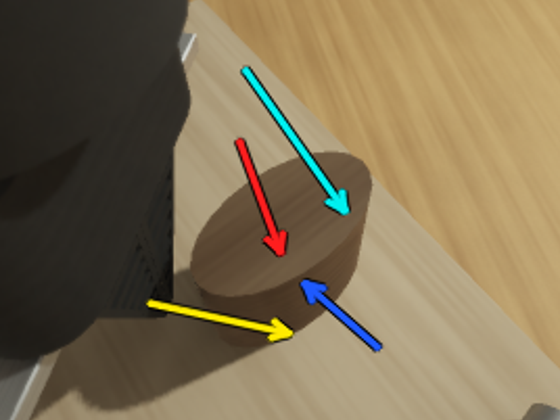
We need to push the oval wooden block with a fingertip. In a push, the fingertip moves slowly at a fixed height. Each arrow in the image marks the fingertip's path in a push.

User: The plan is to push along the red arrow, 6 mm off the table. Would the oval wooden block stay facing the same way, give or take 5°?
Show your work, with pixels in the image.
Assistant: The push goes from [239, 141] to [280, 252].
In the image, it goes mostly down.
The center of mass is at [287, 253]. Projected to the push's height, it's at [288, 274].
The push's line passes through the center of mass.
Pushing down, through the center of mass, slides it with almost no turn.
Answer: Yes.
